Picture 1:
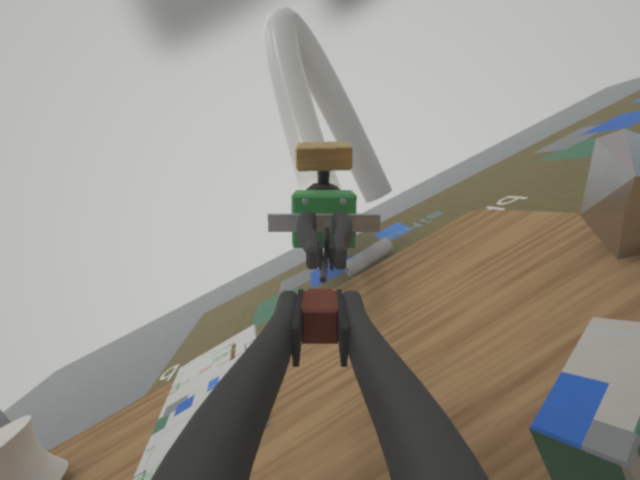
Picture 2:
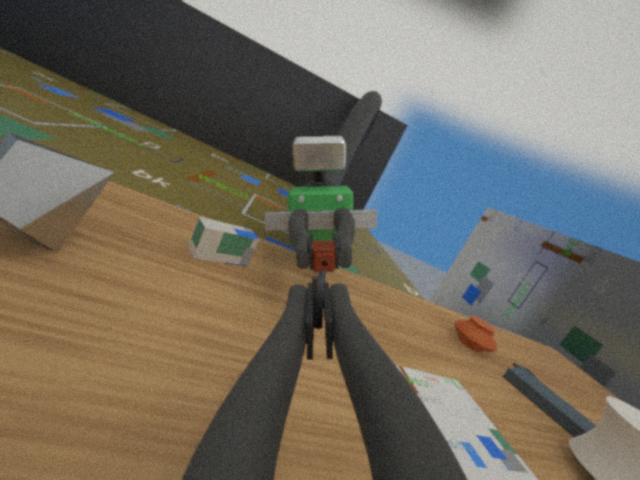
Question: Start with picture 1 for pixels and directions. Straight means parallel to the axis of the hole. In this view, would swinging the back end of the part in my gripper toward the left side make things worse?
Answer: No
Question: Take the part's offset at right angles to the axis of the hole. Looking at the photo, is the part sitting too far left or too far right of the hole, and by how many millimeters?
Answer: Too far right, 1.5 mm
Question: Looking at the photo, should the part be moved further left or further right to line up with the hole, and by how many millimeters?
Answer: Further left, 1.5 mm
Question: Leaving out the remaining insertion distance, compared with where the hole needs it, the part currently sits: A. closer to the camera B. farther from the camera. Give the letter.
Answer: A
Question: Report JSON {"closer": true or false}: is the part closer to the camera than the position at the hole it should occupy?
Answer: {"closer": true}
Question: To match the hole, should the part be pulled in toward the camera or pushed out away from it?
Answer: Pushed out
